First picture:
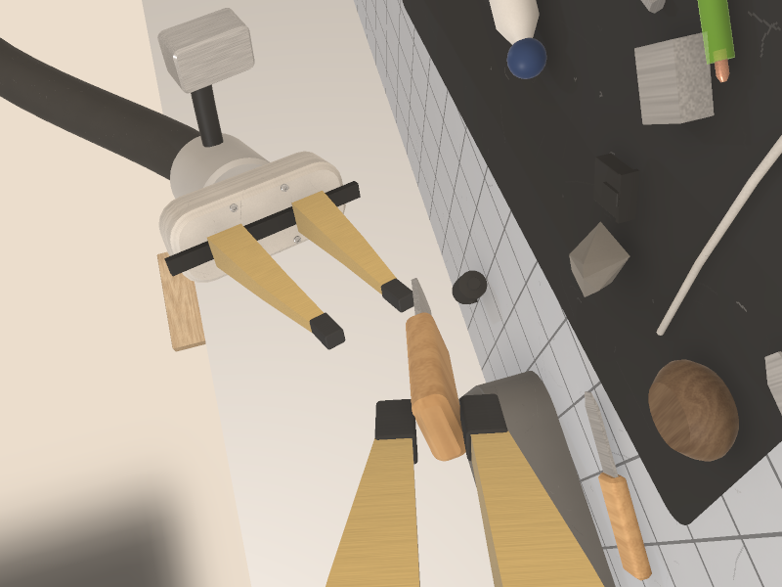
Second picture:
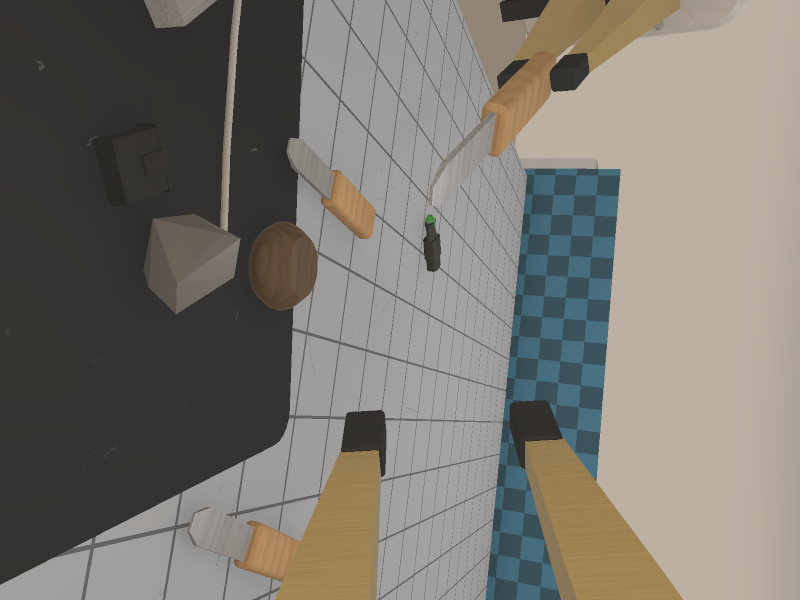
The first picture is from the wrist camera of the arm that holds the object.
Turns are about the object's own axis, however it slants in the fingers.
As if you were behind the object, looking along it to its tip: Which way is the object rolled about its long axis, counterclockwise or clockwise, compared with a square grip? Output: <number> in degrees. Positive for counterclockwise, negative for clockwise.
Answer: 20
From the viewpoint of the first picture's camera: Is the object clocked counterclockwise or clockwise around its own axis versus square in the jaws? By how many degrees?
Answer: counterclockwise, 20°
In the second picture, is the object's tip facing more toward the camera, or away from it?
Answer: toward
